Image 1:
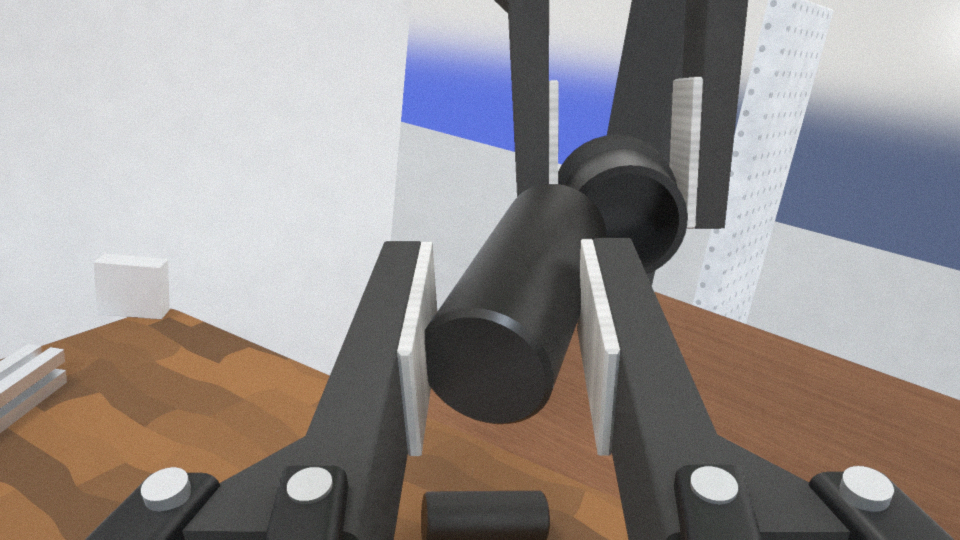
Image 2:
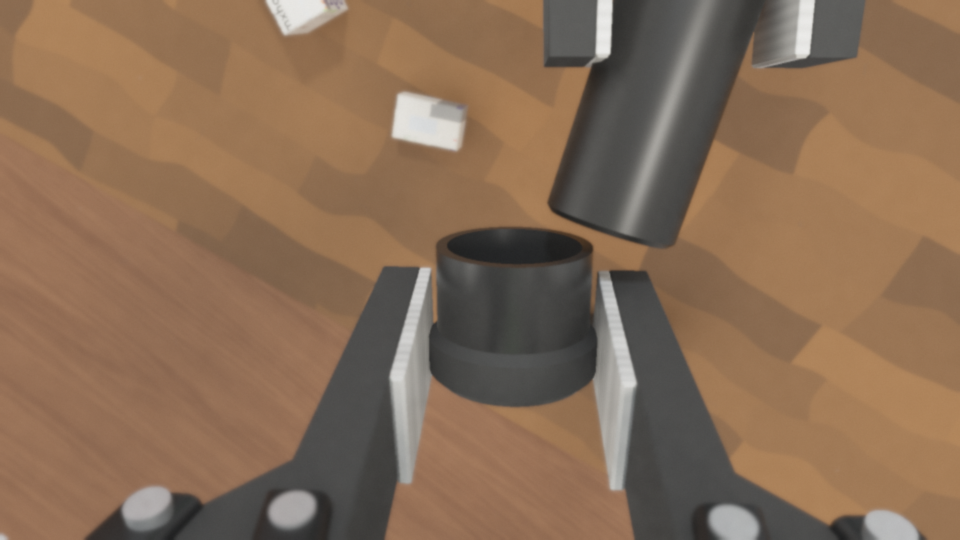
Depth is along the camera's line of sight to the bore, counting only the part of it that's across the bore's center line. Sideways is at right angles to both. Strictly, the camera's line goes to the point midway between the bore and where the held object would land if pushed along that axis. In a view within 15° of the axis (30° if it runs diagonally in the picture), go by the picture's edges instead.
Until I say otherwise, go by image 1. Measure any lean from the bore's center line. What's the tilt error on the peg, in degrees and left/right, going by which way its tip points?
17° right

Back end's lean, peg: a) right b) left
b

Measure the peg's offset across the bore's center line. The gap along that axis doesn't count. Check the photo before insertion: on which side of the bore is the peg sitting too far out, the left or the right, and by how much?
The left, 15 mm
